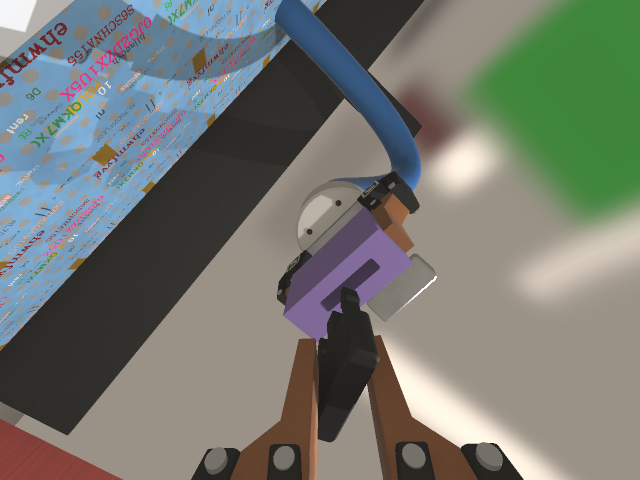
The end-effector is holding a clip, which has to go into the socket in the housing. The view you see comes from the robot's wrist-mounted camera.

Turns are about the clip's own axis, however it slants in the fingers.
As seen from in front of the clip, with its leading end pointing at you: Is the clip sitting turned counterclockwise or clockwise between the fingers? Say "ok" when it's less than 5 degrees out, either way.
Counterclockwise
